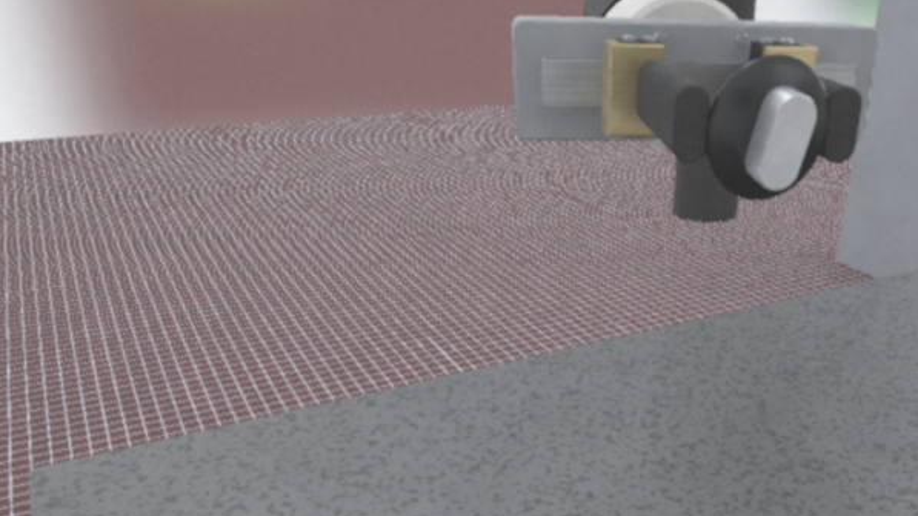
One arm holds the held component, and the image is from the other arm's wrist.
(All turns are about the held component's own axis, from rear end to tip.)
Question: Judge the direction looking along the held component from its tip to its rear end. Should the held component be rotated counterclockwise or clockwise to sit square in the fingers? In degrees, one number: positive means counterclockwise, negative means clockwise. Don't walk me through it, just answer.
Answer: 12
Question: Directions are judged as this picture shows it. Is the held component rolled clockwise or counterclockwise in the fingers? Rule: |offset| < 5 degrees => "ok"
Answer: Clockwise
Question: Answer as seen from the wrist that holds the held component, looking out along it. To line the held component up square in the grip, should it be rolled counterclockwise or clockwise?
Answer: Clockwise
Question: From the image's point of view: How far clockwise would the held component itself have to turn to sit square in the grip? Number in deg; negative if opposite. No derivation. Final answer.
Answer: -12
